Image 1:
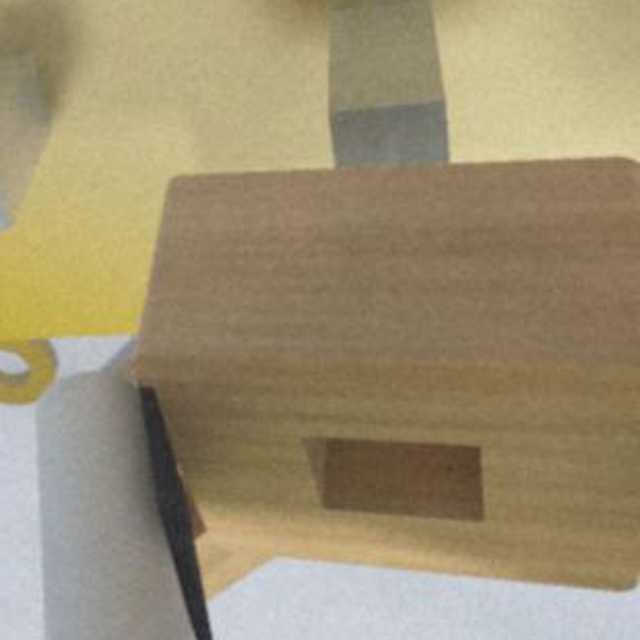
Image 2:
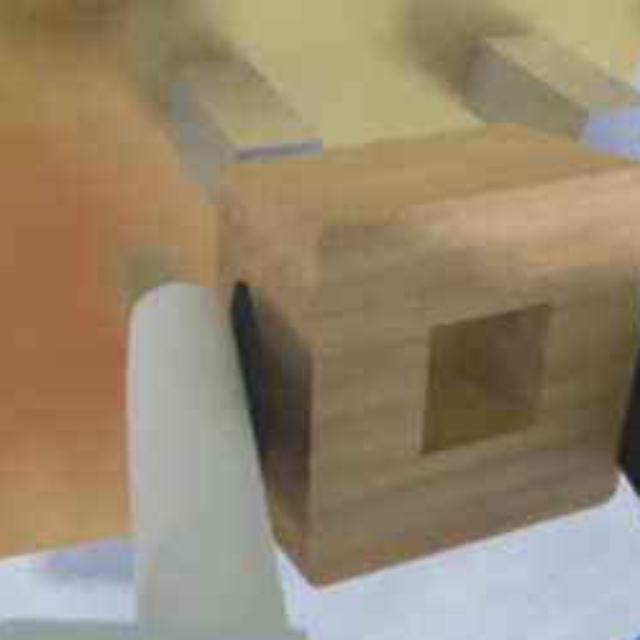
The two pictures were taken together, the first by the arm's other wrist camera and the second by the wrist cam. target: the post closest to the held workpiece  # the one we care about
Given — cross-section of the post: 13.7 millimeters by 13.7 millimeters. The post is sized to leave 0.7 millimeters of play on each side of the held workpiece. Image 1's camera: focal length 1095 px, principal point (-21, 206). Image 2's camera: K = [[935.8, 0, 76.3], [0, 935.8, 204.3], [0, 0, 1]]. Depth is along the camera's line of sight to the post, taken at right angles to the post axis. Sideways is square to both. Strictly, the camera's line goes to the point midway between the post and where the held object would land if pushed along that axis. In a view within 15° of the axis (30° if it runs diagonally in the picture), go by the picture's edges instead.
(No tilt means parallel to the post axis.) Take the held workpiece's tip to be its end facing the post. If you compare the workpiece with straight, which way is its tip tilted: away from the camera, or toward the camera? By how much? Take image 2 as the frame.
Away from the camera, 9 degrees
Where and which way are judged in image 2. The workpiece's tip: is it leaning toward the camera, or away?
away
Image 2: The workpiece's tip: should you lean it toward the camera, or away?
toward
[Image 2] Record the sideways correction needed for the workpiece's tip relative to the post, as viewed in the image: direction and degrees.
Right, 13°
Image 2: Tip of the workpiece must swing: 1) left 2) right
2
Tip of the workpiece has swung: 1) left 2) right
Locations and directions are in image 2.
1
